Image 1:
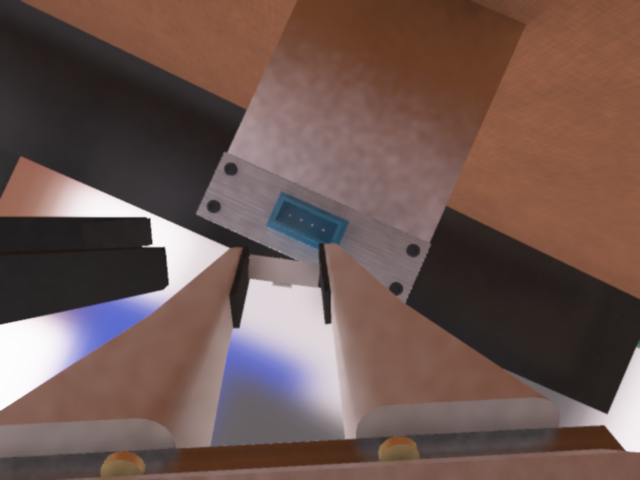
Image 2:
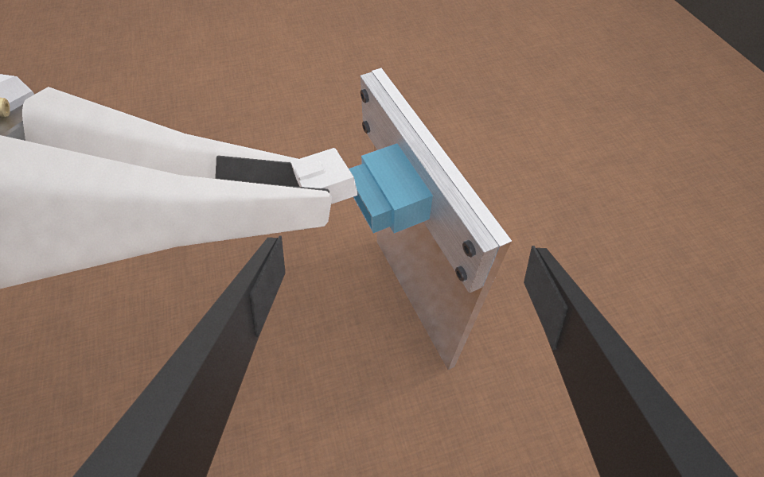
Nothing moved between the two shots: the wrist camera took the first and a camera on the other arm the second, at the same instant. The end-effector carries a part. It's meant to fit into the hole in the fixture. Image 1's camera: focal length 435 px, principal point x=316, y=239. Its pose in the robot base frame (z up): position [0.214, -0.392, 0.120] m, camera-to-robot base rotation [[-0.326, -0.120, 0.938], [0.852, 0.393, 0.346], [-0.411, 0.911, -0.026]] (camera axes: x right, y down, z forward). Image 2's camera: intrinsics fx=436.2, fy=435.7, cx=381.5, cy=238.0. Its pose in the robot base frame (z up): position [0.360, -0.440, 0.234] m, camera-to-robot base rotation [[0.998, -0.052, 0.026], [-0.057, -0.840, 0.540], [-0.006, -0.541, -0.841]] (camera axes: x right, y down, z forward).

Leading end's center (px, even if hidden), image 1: x=285, y=269
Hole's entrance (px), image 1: x=306, y=222
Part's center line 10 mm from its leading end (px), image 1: x=284, y=270
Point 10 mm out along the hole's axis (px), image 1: x=305, y=219
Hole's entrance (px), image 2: x=359, y=201
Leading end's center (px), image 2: x=346, y=170
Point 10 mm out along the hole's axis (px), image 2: x=333, y=211
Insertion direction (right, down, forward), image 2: [0.90, -0.36, 0.23]
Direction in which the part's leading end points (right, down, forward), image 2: [0.92, -0.34, 0.18]
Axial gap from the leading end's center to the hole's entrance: 3.4 mm
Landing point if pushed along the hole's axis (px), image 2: x=356, y=166
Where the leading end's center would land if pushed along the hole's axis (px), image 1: x=286, y=269

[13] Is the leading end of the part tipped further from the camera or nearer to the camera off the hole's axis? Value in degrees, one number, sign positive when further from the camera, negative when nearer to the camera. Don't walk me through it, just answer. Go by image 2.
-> -3

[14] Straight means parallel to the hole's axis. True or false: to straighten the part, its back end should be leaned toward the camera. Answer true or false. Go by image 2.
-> true

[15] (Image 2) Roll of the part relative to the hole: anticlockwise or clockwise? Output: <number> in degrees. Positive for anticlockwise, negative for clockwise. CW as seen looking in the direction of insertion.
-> +17

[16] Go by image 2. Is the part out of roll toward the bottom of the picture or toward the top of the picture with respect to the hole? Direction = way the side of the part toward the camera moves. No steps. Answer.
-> Up

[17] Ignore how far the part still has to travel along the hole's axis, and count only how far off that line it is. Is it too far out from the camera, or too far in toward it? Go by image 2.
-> Too far in toward the camera, 13.6 mm.

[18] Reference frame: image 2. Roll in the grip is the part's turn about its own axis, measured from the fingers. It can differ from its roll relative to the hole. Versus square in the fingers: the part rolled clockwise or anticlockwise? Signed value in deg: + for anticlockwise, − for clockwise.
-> -10

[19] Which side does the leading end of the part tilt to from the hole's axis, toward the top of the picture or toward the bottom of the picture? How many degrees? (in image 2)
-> 1° down

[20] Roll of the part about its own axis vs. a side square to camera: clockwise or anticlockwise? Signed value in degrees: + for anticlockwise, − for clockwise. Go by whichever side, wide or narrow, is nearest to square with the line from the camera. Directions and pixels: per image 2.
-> -33
